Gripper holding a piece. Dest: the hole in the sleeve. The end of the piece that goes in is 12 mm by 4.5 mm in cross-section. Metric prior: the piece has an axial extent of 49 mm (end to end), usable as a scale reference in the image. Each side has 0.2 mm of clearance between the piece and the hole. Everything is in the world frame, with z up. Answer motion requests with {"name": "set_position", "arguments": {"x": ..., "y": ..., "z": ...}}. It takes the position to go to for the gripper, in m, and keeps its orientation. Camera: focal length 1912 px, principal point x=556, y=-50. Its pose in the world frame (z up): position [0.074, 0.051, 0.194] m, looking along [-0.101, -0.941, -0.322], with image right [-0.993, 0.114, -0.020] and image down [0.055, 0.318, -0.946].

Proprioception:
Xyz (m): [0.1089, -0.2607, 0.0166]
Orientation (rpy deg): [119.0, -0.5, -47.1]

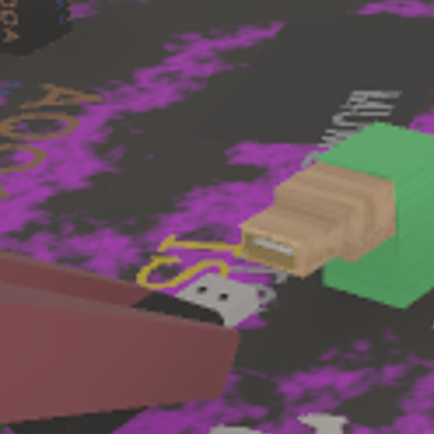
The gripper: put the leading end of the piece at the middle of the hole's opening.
{"name": "set_position", "arguments": {"x": 0.1023, "y": -0.2693, "z": 0.0196}}

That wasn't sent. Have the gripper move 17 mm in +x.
{"name": "set_position", "arguments": {"x": 0.1259, "y": -0.2607, "z": 0.0166}}
